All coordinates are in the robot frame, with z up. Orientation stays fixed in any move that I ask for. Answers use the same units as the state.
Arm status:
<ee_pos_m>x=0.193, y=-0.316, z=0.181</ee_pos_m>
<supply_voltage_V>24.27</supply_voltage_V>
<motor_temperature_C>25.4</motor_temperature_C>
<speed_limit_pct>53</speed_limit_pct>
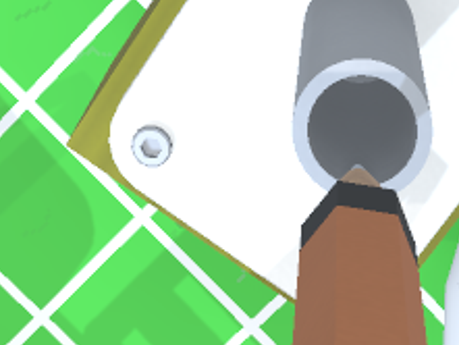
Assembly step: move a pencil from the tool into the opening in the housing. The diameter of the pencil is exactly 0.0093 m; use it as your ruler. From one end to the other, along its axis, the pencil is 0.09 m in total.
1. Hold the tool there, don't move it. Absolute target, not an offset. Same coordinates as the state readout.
x=0.193, y=-0.316, z=0.181

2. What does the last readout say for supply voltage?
24.27 V
